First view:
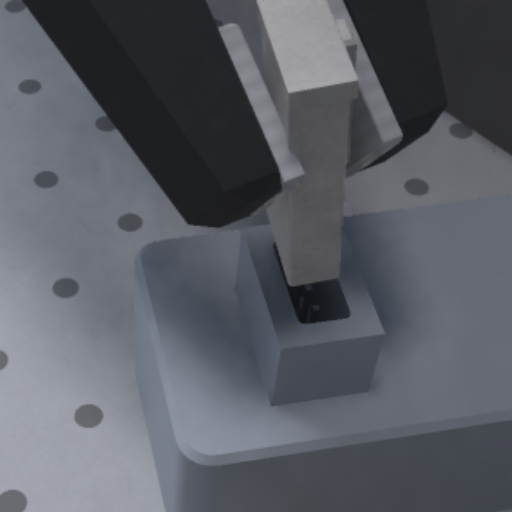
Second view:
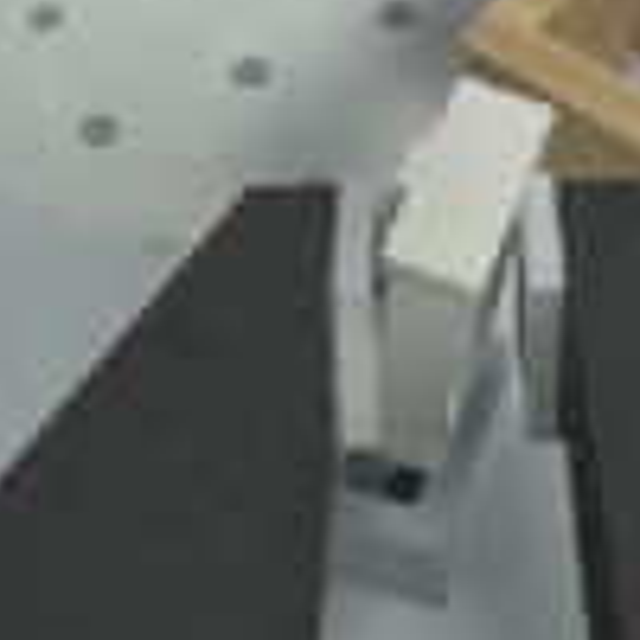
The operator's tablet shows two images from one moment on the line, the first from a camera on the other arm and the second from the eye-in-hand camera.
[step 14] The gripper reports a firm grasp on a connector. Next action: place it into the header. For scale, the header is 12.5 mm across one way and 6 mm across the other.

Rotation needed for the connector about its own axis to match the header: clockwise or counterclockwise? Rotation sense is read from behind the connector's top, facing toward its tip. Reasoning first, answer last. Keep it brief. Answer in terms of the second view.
Across its tip, its midline runs from [388, 376] to [463, 403]
Matched to the header, that would run from [388, 377] to [463, 402]
So it's rolled about 2° clockwise
Answer: Counterclockwise

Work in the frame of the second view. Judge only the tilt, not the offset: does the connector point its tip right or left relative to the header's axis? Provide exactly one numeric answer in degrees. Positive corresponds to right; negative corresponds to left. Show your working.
Tip at [425, 390]
20 mm back along its center line: [457, 241]
If it were straight, that would be at [420, 231]
The difference has a component of 36.6 px right
At about 16.63 px/mm, that's 36.6 / 16.63 = 2.2 mm
Its top leans asin(2.2 / 20) = 6° that way, so its tip points left
Answer: -6

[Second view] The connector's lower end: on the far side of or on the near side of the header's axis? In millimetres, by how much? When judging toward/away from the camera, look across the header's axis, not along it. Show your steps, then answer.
The second view: tip at [425, 390], header at [403, 422]
The first view: tip at [301, 242], header at [310, 278]
Let g be the gap along the axis, d the offset away from the second view's camera, and s the offset to the right in the second view
s ≈ 1.6 mm
In the second view it looks 2.2 mm out along the axis: 0.47 g + 0.88 d - 0.01 s = 2.2
In the first view it looks 3.7 mm out along the axis: 0.67 g - 0.53 d - 0.51 s = 3.7
Solving: g = 6.1 mm, d = -0.8 mm
Answer: Near side, 0.8 mm

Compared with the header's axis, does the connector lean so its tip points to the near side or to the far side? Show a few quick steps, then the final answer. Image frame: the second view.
If it were straight, the connector would be seen about 29° from end-on
It's seen about 27° from end-on
Its top leans 29 - 27 = 2° to the near side, so its tip points to the far side
Answer: Far side

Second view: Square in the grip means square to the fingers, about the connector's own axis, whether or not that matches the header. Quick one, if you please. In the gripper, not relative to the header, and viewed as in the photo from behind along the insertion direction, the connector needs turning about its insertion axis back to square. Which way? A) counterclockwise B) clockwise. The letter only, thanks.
A

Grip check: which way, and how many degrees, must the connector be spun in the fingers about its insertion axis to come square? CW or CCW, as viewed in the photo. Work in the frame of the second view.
CCW 20°
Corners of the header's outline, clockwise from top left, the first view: [271, 242], [321, 235], [352, 317], [299, 325]
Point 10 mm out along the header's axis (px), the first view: [323, 215]
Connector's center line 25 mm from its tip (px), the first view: [304, 53]
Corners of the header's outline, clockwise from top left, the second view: [392, 340], [469, 362], [416, 508], [335, 484]
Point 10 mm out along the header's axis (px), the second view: [400, 354]
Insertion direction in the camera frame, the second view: [0.01, 0.70, 0.72]
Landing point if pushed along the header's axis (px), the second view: [427, 430]
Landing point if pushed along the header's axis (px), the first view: [295, 280]
